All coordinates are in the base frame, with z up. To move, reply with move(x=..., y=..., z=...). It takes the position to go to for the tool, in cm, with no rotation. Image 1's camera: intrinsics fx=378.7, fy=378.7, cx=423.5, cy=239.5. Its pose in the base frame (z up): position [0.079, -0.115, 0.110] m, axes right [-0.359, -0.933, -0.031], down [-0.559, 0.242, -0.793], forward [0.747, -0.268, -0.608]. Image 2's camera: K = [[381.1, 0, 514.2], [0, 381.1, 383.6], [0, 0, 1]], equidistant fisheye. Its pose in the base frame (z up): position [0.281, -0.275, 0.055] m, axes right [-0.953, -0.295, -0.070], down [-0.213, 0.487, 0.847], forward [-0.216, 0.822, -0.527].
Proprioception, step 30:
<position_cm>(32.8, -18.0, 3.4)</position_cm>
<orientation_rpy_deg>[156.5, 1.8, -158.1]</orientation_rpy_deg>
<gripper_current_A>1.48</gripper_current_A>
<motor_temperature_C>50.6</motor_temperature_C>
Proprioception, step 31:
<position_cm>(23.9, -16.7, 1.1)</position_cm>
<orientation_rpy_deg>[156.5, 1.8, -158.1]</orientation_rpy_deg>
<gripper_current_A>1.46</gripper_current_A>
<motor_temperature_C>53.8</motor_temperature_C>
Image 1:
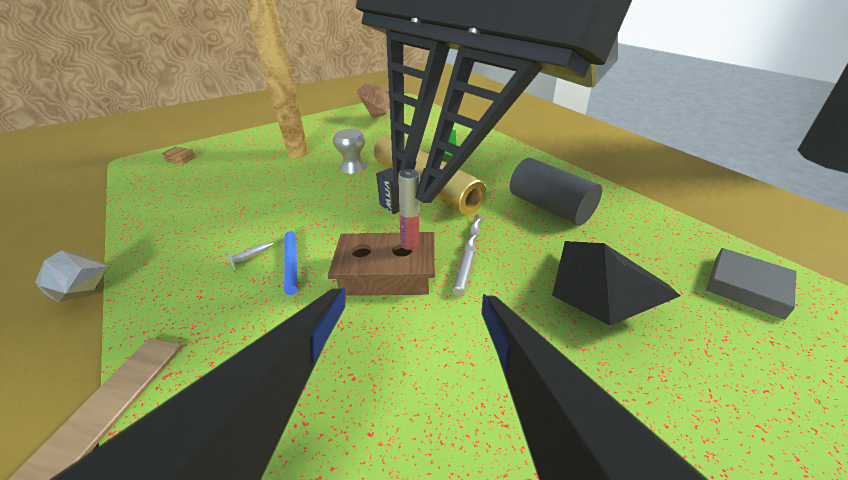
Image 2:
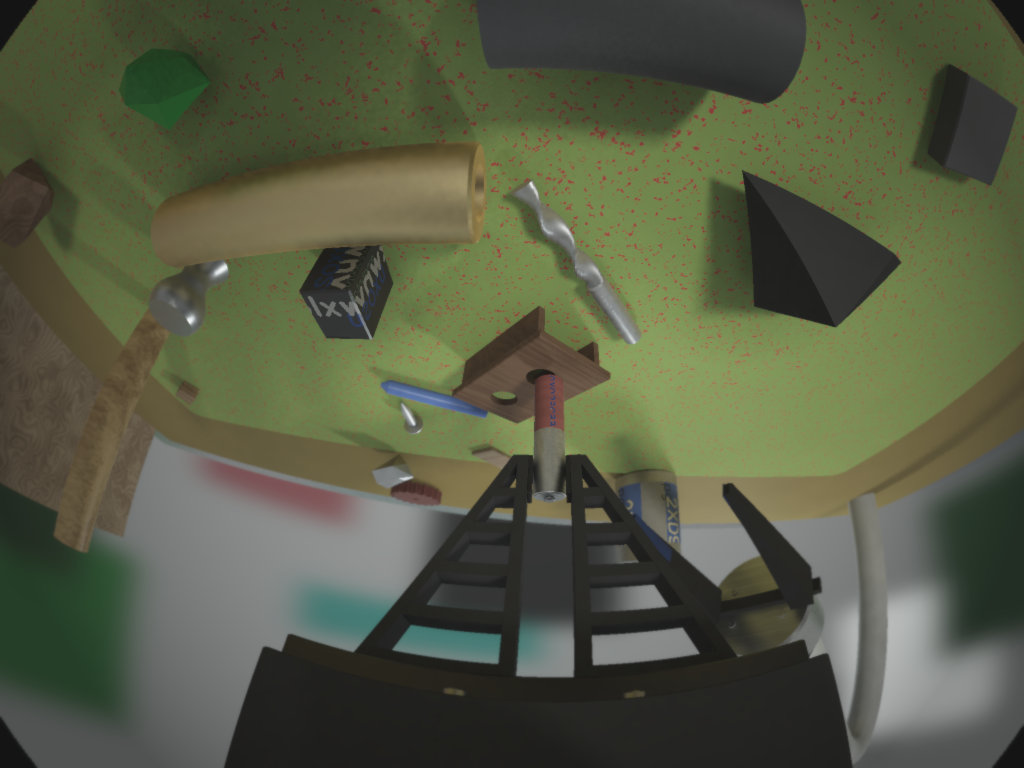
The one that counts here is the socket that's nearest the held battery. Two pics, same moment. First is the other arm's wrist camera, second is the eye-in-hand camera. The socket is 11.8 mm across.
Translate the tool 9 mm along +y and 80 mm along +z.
move(x=23.9, y=-15.8, z=9.1)
